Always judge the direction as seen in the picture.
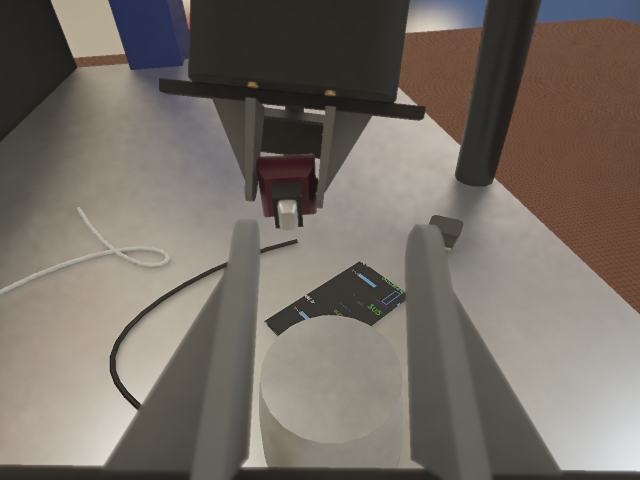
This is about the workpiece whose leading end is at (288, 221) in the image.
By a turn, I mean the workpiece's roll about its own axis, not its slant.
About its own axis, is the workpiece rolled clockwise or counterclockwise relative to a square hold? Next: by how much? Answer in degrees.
counterclockwise, 7°

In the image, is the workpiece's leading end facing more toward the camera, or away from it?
toward
